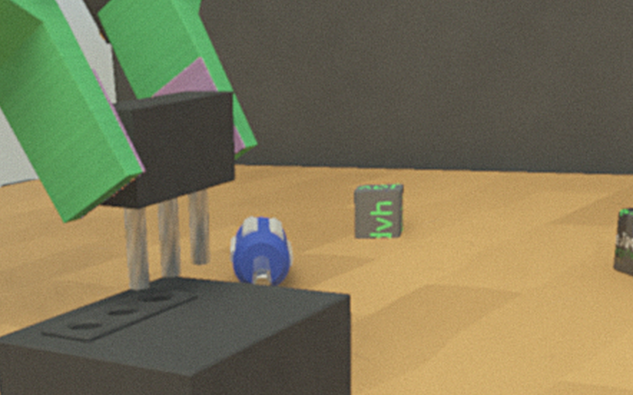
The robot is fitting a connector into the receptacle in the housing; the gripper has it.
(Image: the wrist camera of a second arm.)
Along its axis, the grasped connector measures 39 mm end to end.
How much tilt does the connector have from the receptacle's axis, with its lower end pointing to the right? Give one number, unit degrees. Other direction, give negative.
-1
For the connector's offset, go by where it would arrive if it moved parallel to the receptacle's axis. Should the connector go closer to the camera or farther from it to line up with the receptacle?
Closer
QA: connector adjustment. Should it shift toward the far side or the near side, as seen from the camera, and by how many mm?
Near side, 15 mm
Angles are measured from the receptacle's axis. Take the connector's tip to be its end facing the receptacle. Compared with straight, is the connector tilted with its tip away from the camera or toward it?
It's tilted with its tip away from the camera.
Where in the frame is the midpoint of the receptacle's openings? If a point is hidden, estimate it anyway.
(122, 310)
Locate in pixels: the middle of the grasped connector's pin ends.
(171, 274)
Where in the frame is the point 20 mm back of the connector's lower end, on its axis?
(166, 188)
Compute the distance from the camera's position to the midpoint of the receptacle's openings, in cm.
21.8 cm
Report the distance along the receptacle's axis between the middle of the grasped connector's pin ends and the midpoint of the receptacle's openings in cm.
0.4 cm
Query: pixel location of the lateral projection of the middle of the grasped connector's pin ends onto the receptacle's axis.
(120, 294)
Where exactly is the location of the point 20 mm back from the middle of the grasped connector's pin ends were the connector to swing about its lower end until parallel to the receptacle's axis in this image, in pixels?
(164, 187)
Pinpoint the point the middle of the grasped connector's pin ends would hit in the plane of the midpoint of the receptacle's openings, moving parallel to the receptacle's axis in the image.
(172, 289)
